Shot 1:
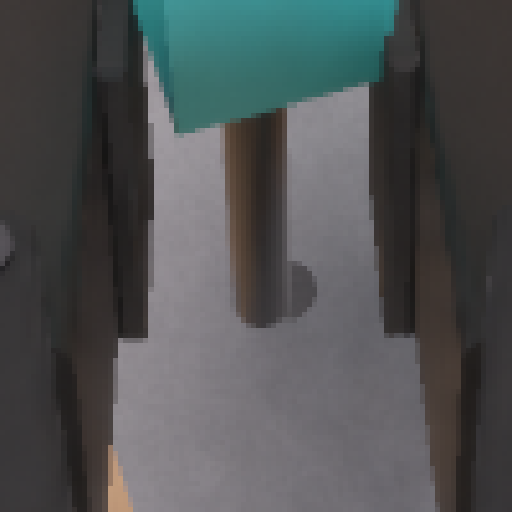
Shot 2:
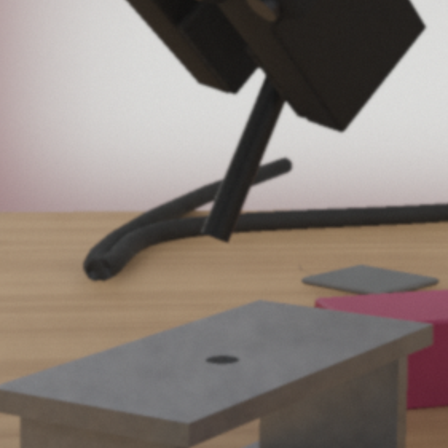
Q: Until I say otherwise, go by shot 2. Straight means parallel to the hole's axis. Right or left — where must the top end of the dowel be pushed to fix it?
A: It must be pushed to the left.
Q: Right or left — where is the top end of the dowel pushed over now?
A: It is pushed over to the right.
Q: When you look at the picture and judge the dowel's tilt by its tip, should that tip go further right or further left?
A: The tip should go further right.
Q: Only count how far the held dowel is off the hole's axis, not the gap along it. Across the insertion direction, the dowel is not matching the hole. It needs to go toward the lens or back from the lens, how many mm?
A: Back from the lens, 1 mm.
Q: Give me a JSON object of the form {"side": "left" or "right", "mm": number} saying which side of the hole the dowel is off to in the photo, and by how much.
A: {"side": "left", "mm": 1}
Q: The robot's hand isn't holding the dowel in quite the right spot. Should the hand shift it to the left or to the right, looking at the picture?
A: It should shift it to the right.
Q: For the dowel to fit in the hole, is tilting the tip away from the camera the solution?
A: Yes
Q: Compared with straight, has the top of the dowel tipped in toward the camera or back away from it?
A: It has tipped 9 degrees back away from the camera.
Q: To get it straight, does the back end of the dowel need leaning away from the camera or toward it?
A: Toward the camera
